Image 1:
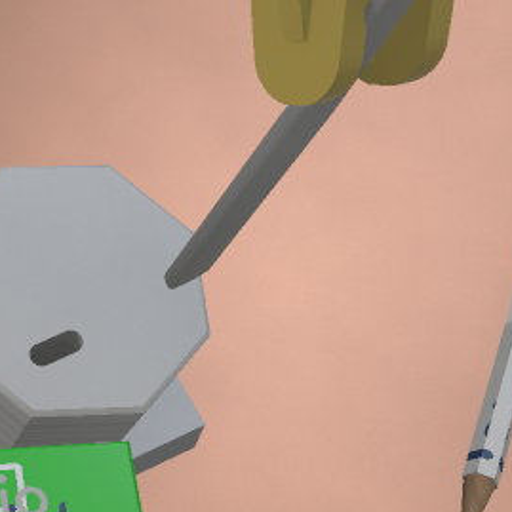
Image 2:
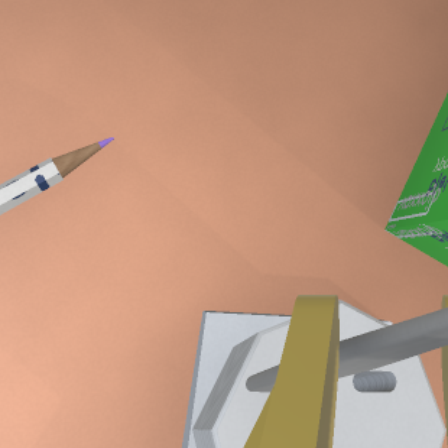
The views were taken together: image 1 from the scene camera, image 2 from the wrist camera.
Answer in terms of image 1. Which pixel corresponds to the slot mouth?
(56, 348)

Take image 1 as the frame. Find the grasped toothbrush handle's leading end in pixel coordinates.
(180, 280)

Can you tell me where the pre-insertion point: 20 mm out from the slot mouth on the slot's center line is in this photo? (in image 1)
(85, 300)

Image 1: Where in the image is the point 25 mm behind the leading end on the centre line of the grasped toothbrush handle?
(228, 217)

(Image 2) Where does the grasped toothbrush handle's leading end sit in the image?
(263, 385)

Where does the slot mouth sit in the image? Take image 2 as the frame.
(374, 381)

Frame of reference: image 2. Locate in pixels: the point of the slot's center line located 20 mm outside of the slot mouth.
(407, 376)

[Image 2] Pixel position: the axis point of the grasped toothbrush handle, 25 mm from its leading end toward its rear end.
(294, 375)

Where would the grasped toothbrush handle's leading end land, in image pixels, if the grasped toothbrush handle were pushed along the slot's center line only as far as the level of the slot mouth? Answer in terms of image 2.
(261, 385)

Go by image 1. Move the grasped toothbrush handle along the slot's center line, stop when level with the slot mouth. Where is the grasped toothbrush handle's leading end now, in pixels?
(175, 286)

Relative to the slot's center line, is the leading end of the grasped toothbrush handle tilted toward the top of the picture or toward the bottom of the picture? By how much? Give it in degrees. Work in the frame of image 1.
1° up

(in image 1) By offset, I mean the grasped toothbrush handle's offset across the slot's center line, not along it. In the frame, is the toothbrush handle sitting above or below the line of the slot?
Above

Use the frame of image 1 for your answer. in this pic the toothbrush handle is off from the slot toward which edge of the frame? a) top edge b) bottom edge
a

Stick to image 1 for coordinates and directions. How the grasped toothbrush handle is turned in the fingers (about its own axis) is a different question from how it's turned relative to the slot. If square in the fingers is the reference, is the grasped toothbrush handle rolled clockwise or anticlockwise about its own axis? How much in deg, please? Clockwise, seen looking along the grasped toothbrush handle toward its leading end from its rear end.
0°

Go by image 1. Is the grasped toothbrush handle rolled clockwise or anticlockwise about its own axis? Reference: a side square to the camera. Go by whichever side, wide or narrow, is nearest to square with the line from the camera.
clockwise

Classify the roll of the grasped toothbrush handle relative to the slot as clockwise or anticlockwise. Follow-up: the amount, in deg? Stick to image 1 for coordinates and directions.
0°
